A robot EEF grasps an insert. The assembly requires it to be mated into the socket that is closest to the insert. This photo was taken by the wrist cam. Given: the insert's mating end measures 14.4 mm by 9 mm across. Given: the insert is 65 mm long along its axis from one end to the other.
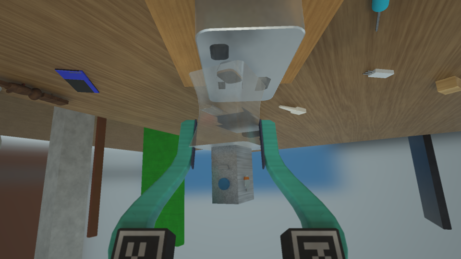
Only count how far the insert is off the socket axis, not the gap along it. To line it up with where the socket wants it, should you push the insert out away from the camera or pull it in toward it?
Push out

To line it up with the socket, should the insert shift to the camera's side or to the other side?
the other side

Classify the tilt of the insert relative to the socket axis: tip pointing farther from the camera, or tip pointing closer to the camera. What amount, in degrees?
closer, 2°

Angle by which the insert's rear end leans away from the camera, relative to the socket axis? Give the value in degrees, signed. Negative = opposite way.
2

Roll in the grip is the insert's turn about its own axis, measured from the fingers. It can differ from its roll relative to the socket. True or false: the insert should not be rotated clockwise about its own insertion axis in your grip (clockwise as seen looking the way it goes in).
False

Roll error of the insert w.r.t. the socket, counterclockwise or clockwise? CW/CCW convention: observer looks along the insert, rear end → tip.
counterclockwise
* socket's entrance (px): [219, 52]
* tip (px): [229, 65]
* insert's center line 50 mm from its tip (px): [233, 166]
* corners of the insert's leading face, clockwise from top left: [219, 62], [230, 59], [239, 68], [228, 70]
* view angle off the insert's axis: 64°
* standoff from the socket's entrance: 8.3 mm
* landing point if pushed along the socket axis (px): [228, 50]
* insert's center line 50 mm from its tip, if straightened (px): [233, 166]
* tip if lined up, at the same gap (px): [220, 67]
